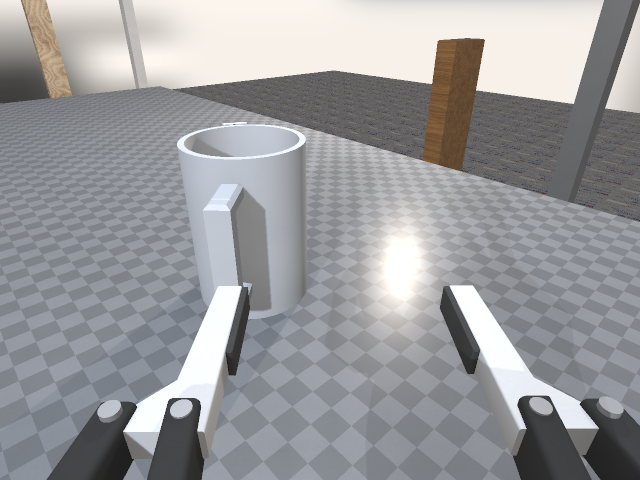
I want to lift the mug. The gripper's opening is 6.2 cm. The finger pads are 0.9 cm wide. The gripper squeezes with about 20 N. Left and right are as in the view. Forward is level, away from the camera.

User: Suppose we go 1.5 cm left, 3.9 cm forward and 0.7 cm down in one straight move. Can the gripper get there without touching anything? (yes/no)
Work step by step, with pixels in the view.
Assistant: Path of the gripper's tip: (345, 297) to (302, 253)
Height above the table: 7.9 cm to 7.2 cm
Nothing is in the way.
Answer: yes
